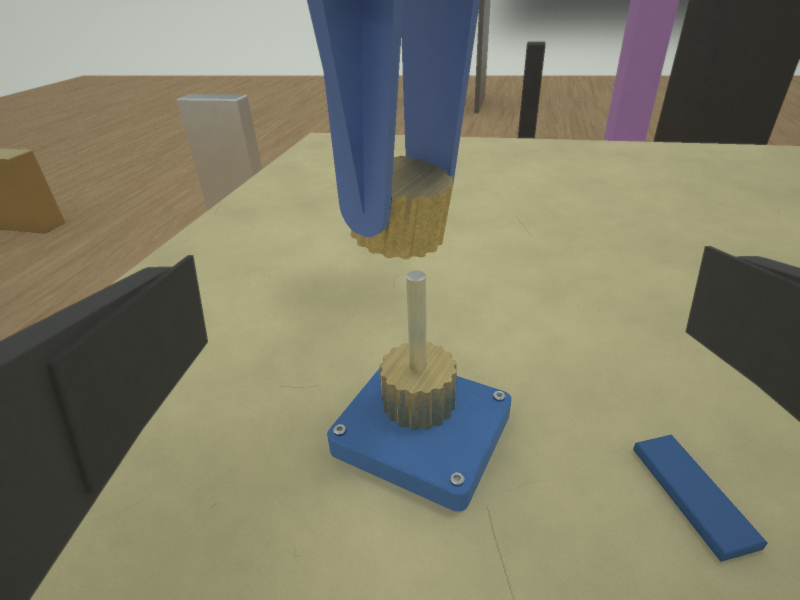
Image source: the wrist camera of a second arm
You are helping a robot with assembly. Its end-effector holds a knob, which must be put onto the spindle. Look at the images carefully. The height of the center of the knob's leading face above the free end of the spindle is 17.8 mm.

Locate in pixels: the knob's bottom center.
x=396, y=233
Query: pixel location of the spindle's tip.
x=416, y=274
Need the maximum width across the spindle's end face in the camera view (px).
17
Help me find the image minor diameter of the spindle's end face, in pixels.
9
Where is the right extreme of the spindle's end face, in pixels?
x=424, y=274
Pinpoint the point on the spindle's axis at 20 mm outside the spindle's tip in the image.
x=415, y=226
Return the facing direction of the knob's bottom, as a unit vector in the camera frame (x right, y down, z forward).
[-0.10, 0.78, 0.62]
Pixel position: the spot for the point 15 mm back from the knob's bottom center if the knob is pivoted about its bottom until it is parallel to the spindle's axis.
x=395, y=193
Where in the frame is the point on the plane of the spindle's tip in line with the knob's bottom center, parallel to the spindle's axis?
x=398, y=275
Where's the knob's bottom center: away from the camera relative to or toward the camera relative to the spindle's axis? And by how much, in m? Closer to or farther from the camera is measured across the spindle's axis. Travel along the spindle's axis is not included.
0.0003 m toward
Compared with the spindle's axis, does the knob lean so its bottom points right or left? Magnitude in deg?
8° left
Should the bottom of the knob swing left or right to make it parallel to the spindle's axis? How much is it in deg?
8° right
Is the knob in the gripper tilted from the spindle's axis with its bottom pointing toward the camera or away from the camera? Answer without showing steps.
Away
